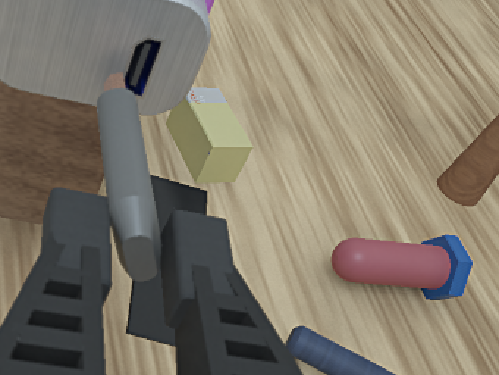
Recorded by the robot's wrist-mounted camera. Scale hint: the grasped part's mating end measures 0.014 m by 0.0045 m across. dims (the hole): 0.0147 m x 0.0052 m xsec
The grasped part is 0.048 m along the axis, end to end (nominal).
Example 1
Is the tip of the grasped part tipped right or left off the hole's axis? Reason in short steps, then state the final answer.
Tip at (117, 99)
30 mm back along its center line: (130, 191)
If it were straight, that would be at (120, 193)
The difference has a component of 10.1 px right
At about 5.18 px/mm, that's 10.1 / 5.18 = 1.9 mm
Its tail end leans asin(1.9 / 30) = 4° that way, so its tip points left
=> left
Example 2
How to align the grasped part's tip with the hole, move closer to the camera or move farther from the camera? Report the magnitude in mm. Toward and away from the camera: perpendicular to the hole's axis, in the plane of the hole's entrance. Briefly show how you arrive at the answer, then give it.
Tip at (117, 99), hole at (140, 67)
Gap along the axis ≈ 5.1 mm
Pushed straight in, it lands at (116, 85)
Its miss has a component of 17.2 px farther from the camera
Scale that way ≈ 3.75 px/mm
Offset = 17.2 / 3.75 = 4.6 mm
=> closer, 4.6 mm
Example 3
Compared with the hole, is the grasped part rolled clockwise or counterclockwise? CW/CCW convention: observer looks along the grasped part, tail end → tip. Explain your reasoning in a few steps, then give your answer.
Across its tip, its midline runs from (107, 101) to (127, 97)
Matched to the hole, that would run from (107, 97) to (127, 101)
So it's rolled about 25° counterclockwise
=> counterclockwise
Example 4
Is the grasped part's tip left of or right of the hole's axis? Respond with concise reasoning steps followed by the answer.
Tip at (117, 99), hole at (140, 67)
Gap along the axis ≈ 5.1 mm
Pushed straight in, it lands at (116, 85)
Its miss has a component of 24.5 px left
Scale that way ≈ 4.49 px/mm
Offset = 24.5 / 4.49 = 5.5 mm
=> left
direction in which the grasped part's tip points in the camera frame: [-0.06, -0.71, 0.70]
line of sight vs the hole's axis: 35°
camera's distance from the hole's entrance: 17.3 cm
